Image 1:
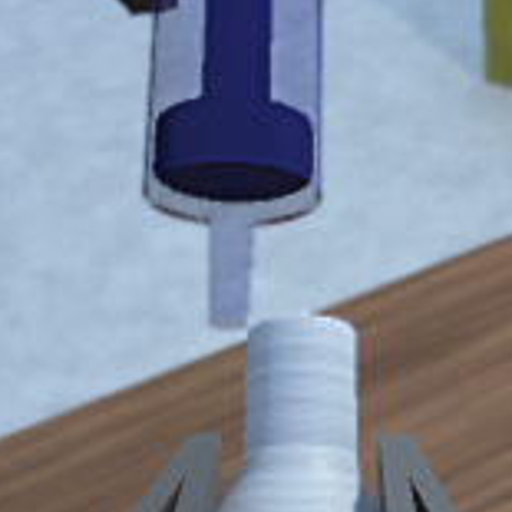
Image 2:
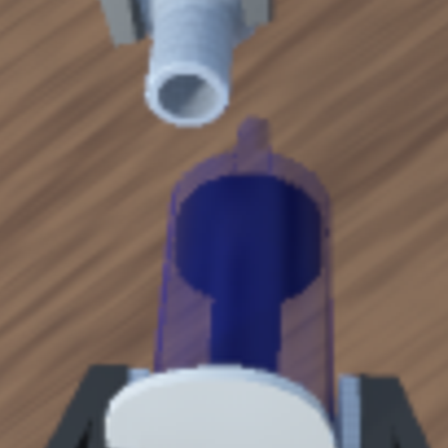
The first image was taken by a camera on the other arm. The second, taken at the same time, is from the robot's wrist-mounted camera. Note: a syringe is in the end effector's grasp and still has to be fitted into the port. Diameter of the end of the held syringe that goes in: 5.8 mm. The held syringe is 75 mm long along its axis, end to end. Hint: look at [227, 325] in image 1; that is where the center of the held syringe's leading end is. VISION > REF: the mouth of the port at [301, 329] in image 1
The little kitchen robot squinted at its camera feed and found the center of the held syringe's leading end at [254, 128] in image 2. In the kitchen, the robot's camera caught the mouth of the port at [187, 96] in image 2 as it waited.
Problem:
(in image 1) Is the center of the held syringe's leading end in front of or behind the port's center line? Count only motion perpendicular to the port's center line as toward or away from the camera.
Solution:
Behind
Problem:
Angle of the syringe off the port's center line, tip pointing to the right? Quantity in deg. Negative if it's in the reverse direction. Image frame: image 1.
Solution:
0
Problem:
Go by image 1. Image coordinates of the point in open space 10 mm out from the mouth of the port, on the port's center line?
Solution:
[302, 245]
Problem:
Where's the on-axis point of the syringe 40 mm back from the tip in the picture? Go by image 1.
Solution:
[238, 22]
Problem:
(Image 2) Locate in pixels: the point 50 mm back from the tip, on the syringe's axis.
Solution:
[241, 418]
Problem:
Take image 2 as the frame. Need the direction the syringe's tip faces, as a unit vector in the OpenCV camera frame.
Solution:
[-0.01, -0.77, 0.64]
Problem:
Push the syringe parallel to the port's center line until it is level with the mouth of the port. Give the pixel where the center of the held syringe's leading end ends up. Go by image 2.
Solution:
[255, 118]
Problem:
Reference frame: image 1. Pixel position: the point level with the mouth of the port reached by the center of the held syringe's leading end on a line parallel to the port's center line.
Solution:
[227, 343]
